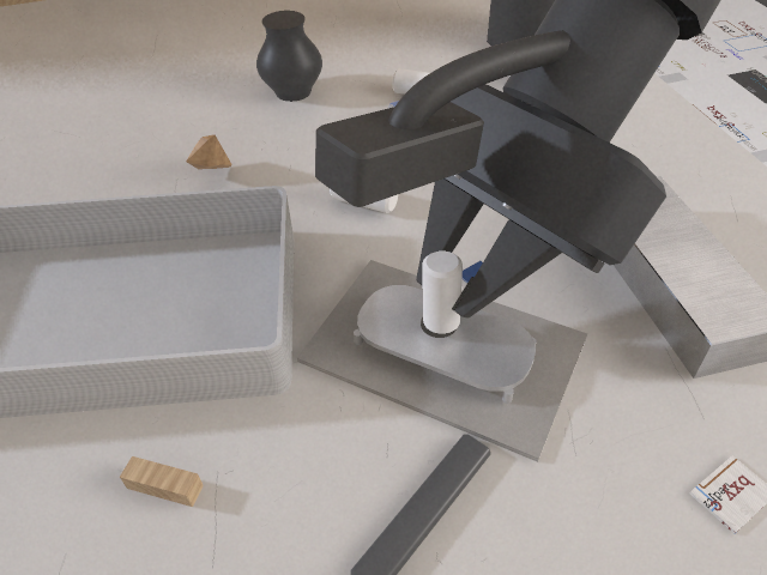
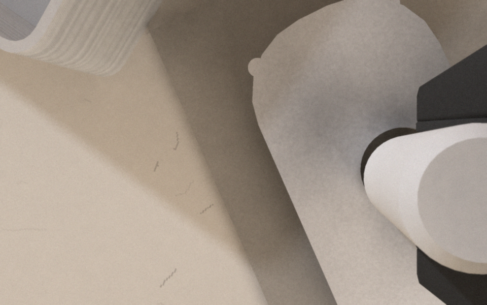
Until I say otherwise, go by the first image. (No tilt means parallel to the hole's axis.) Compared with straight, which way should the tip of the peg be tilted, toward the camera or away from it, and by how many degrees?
Away from the camera, 2°
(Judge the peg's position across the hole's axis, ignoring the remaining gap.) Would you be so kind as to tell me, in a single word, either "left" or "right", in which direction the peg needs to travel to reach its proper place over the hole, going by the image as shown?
left
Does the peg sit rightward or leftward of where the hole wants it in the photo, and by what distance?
Rightward, 1.4 mm
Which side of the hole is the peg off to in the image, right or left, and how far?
Right, 1.4 mm
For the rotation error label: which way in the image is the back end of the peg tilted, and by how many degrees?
Left, 2°
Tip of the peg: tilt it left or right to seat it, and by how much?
Left by 2°
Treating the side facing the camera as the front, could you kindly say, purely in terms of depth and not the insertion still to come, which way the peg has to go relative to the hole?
Toward the back
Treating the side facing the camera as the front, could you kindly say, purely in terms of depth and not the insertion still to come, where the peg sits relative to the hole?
In front of it
